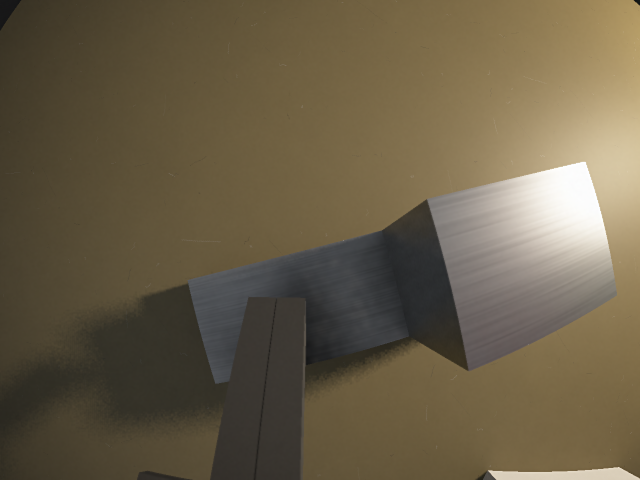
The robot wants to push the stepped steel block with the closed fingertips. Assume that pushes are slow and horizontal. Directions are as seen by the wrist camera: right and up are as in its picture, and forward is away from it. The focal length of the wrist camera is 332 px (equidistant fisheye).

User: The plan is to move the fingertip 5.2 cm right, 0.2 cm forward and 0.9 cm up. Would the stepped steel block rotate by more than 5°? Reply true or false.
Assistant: false

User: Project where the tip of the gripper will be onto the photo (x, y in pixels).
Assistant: [451, 279]

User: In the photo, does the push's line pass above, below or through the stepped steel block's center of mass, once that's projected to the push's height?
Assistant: Through it

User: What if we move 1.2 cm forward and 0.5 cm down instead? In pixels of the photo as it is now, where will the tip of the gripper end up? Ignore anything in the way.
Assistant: [283, 319]

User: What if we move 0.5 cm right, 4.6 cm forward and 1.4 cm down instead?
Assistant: [304, 322]

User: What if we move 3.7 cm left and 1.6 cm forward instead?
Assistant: [183, 300]
